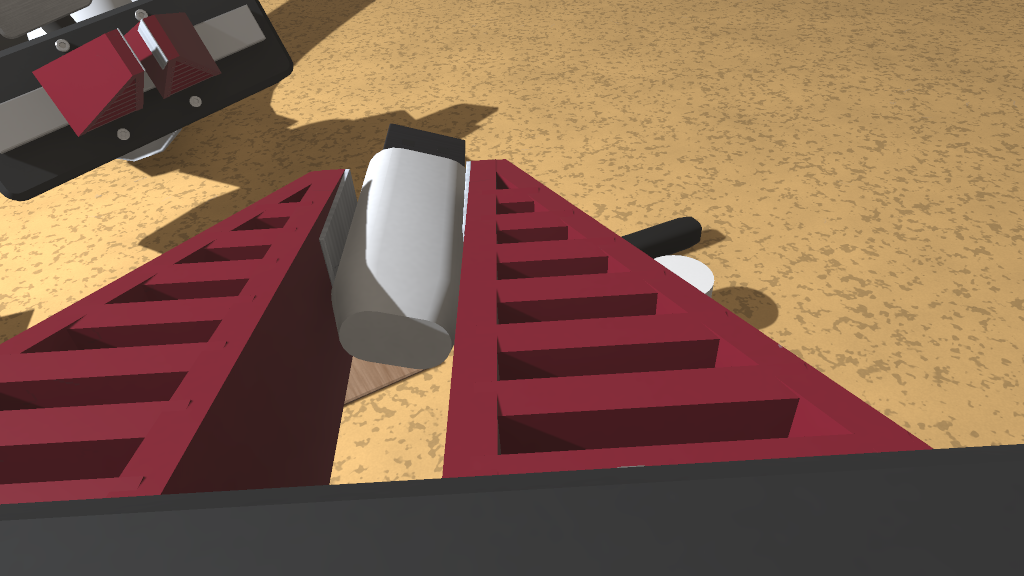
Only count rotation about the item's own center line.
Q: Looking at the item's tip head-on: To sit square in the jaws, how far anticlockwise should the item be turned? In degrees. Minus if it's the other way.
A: -18
